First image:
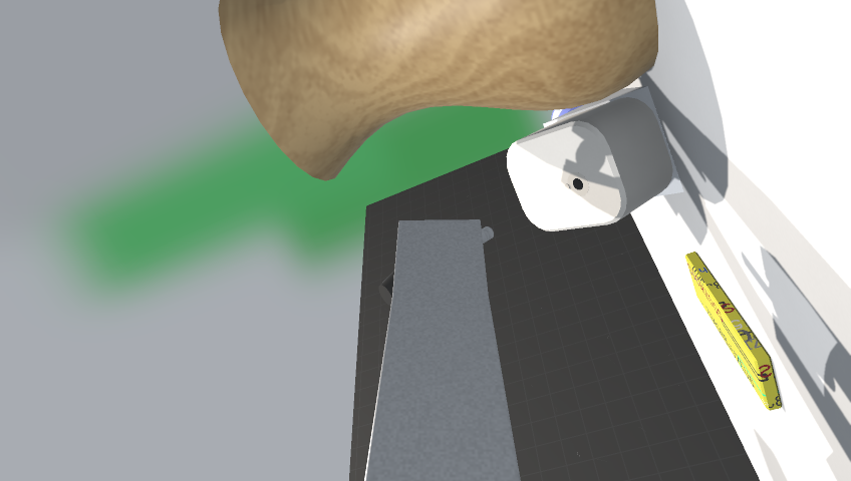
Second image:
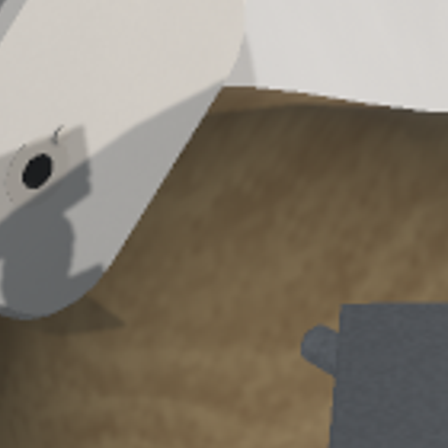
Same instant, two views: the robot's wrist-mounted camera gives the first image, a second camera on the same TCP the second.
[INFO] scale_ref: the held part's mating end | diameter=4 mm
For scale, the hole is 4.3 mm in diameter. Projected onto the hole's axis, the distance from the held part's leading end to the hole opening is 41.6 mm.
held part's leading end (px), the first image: (490, 231)
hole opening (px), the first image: (578, 184)
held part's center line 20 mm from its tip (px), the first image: (441, 261)
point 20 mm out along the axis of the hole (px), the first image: (539, 206)
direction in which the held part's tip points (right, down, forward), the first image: [0.76, -0.45, 0.47]
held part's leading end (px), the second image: (310, 340)
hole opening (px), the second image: (37, 171)
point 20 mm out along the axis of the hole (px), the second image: (158, 249)
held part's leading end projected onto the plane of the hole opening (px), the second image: (43, 169)
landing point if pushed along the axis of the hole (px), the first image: (576, 182)
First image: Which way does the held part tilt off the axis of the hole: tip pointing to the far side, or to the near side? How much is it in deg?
2° to the near side
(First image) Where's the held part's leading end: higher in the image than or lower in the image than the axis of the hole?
higher
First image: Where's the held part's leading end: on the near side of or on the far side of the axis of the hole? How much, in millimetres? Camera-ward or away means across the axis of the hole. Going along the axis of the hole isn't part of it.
0.4 mm to the far side
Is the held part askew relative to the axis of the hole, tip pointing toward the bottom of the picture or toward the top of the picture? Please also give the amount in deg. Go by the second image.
2° down
